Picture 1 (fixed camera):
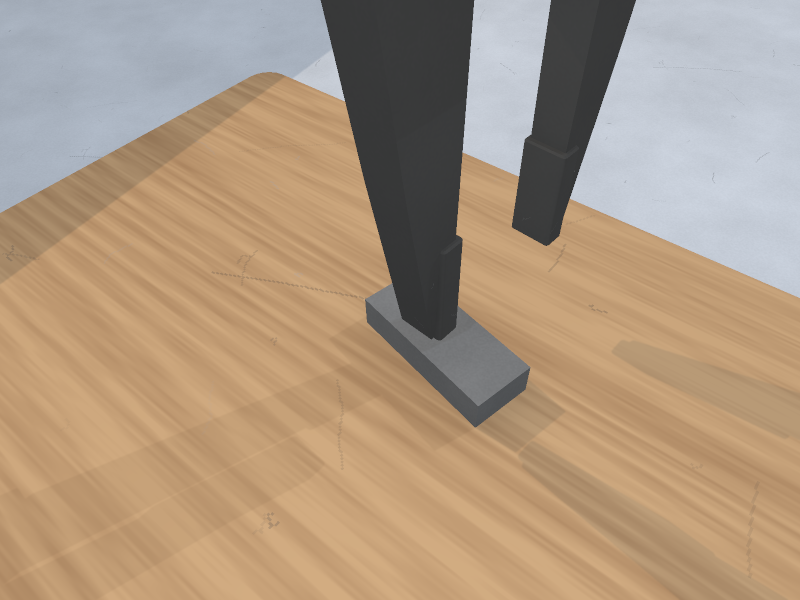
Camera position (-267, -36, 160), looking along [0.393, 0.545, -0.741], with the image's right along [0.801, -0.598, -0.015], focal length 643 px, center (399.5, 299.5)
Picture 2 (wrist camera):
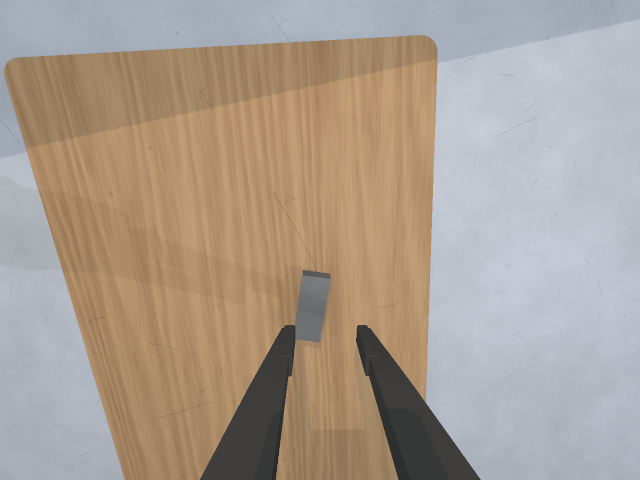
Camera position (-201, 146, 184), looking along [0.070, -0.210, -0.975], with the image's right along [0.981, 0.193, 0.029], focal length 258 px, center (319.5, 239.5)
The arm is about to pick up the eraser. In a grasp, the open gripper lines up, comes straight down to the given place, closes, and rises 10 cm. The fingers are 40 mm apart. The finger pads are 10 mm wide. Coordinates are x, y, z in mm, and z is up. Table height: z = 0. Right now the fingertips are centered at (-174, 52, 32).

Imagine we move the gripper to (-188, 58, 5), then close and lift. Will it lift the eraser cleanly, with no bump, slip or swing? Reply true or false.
true
